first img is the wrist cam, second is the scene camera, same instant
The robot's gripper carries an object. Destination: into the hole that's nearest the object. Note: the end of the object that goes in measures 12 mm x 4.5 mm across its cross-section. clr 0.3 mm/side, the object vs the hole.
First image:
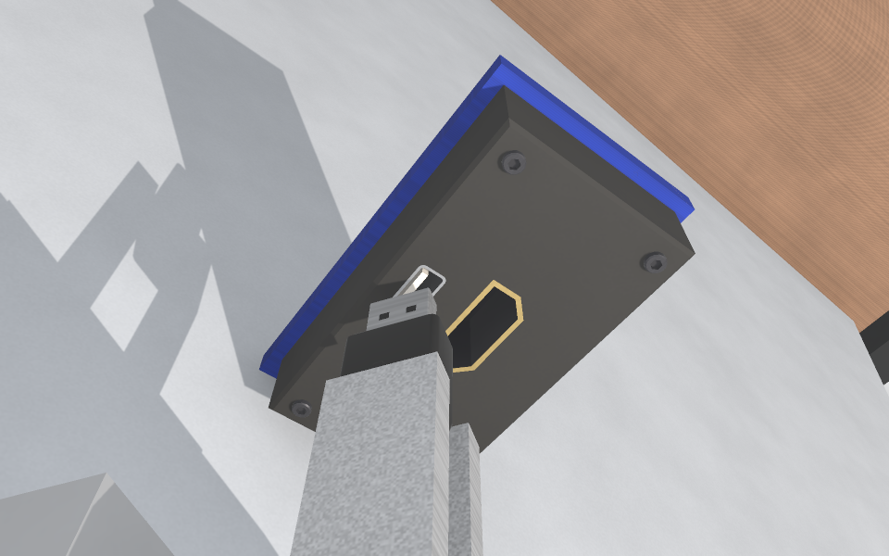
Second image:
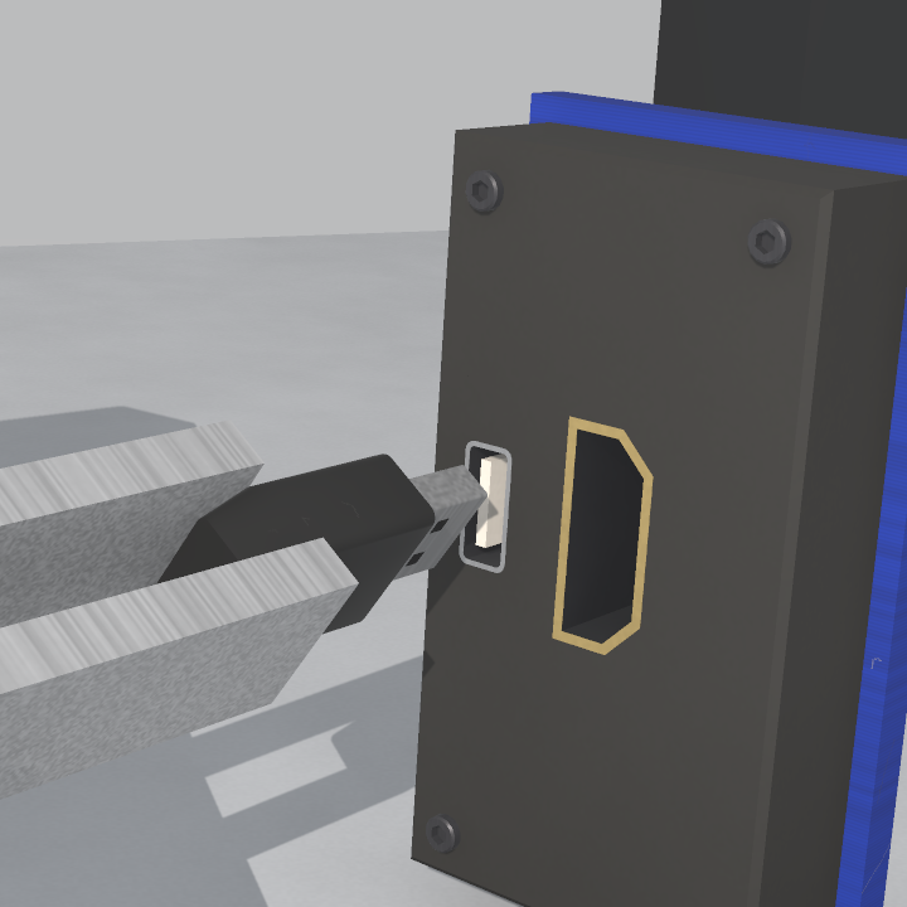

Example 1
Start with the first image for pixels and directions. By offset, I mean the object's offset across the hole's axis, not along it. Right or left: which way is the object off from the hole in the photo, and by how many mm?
Left, 2 mm
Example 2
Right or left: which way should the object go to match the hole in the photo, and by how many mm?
Right, 2 mm
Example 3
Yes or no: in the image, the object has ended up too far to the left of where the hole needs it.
Yes
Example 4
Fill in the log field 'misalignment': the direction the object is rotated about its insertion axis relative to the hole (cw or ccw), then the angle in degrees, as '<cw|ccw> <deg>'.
cw 35
